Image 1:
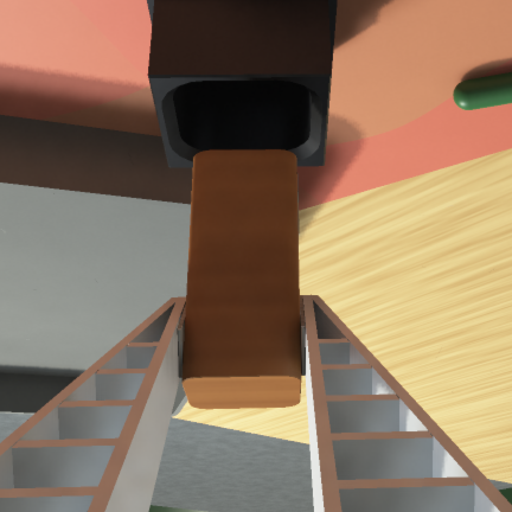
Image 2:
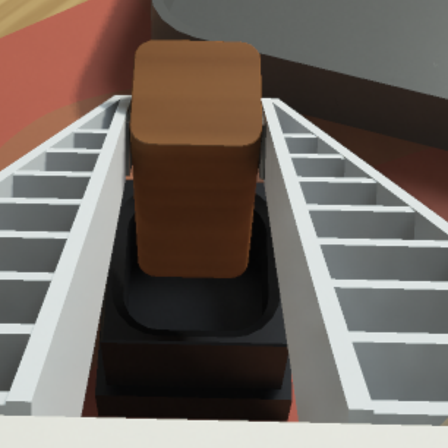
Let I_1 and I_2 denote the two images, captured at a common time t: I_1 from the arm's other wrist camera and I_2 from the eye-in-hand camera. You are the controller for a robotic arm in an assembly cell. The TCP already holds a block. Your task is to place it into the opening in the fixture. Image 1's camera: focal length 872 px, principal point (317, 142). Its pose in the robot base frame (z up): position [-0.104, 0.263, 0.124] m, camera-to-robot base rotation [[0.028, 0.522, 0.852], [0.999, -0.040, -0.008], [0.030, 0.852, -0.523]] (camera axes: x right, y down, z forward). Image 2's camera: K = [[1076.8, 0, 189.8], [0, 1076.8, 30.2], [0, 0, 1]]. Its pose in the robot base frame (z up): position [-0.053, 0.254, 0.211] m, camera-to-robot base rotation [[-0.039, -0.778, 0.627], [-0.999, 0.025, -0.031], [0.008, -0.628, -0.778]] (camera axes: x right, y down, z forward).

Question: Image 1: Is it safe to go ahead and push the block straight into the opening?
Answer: Yes. It's lined up and straight, so guide it straight in.
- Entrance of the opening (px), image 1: (243, 125)
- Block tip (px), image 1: (246, 175)
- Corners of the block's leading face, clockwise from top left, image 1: (191, 149), (297, 148), (295, 198), (200, 199)
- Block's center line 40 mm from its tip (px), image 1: (243, 387)
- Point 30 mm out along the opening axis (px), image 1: (241, 268)
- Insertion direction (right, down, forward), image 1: [-0.03, -0.85, 0.52]
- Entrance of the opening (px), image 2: (196, 257)
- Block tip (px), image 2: (193, 228)
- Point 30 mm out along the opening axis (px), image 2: (198, 171)
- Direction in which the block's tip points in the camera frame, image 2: [-0.01, 0.63, 0.78]
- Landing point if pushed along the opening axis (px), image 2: (193, 257)
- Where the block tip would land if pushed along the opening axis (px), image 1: (247, 125)
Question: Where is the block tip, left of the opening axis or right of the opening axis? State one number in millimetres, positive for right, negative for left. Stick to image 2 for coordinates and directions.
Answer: -1
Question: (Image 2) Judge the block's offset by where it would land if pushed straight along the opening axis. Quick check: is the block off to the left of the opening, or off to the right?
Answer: It's off to the left.
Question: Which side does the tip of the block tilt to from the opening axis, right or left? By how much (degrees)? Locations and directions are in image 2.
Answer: 0 degrees
